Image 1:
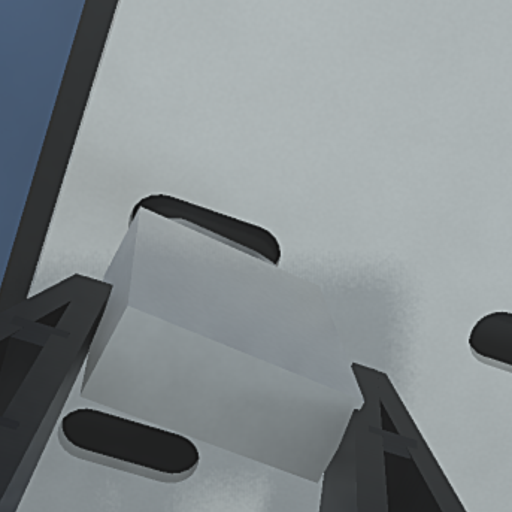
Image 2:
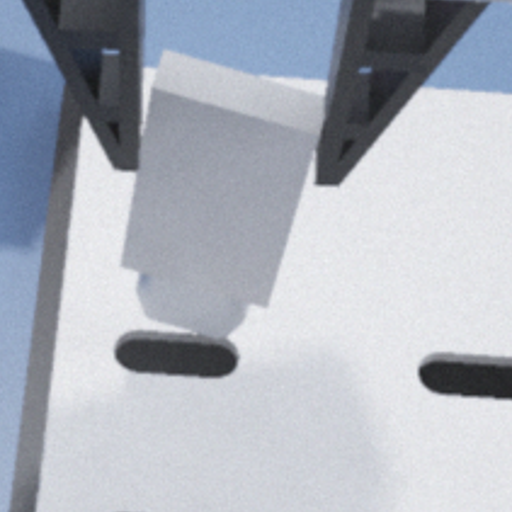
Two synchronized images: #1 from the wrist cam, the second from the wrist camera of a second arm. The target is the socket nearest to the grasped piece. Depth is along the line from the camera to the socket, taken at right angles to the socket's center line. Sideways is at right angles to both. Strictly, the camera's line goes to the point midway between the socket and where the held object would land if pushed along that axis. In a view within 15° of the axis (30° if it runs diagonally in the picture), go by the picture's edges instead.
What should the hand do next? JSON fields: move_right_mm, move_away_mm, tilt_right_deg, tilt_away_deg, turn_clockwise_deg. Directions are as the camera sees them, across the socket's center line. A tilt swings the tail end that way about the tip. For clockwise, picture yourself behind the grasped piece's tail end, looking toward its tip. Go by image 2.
{"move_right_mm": -1.5, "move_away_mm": -1.9, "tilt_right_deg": -8, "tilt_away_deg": -9, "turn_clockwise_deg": -8}

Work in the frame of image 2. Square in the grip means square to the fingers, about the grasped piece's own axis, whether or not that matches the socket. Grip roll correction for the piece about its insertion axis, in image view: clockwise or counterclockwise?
counterclockwise

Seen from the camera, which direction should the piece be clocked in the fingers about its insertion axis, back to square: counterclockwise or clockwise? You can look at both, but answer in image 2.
counterclockwise
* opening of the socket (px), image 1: [205, 240]
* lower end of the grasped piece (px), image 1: [212, 253]
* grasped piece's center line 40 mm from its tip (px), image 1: [226, 384]
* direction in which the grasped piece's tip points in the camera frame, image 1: [-0.23, -0.25, 0.94]
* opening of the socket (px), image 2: [176, 353]
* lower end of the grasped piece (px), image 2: [187, 319]
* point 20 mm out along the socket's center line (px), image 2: [181, 273]
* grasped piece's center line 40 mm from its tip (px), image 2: [236, 110]
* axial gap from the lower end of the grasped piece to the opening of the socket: 7.2 mm
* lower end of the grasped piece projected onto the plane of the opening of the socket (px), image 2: [185, 346]
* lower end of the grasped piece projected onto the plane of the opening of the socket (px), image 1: [218, 232]

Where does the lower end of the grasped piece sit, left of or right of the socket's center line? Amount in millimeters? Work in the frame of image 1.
right, 1.6 mm
